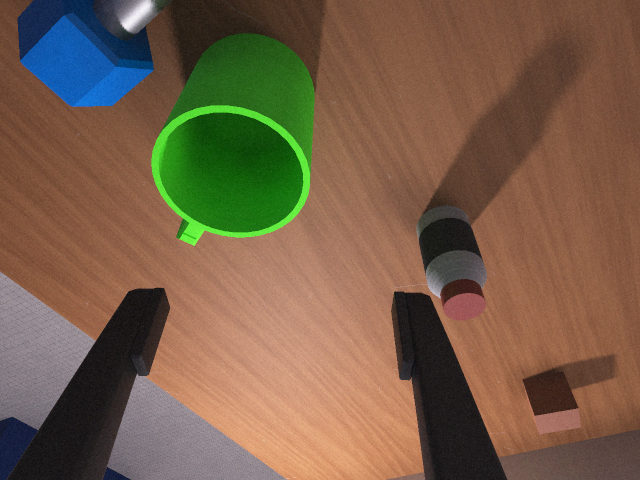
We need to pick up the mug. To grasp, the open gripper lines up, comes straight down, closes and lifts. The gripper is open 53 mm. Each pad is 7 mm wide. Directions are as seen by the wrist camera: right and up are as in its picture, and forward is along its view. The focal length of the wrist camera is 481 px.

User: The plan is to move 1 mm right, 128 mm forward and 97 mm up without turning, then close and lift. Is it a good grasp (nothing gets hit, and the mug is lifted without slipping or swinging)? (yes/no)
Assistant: no

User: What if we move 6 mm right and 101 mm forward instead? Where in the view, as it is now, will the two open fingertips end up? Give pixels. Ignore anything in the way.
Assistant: (253, 270) and (372, 272)

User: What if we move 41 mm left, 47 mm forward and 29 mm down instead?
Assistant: (91, 365) and (249, 368)
